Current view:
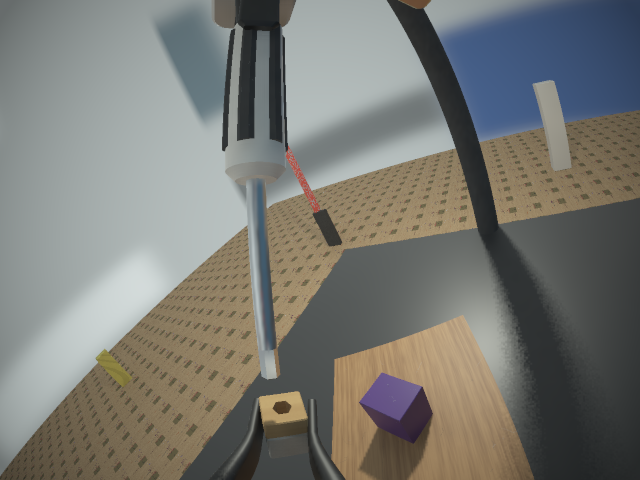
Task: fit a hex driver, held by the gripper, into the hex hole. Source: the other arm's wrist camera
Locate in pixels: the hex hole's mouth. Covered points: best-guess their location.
(282, 407)
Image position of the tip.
(271, 376)
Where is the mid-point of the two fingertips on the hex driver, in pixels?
(254, 47)
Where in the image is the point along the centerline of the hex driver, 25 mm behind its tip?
(262, 299)
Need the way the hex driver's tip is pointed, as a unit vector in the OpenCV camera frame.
[0.07, 1.00, -0.03]
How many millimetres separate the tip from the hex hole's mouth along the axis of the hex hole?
13.6 mm
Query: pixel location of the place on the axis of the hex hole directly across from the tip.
(279, 380)
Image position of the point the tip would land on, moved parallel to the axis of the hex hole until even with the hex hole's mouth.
(274, 403)
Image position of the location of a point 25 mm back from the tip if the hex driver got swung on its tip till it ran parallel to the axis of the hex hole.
(263, 309)
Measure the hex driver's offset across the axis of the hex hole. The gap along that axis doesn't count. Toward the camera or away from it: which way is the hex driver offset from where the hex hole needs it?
Away
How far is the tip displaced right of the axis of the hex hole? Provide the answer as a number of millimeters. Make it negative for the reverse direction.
-2.3
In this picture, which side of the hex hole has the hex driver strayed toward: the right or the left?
It has strayed toward the left.
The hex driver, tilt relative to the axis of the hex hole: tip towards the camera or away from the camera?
Towards
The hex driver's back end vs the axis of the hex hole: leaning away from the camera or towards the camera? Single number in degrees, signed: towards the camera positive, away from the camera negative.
-18.7
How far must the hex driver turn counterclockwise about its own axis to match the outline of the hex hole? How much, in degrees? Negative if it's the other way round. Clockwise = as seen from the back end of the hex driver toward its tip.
-2.0
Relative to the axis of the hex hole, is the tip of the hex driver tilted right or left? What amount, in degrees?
0.5° right
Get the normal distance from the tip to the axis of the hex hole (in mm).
3.1
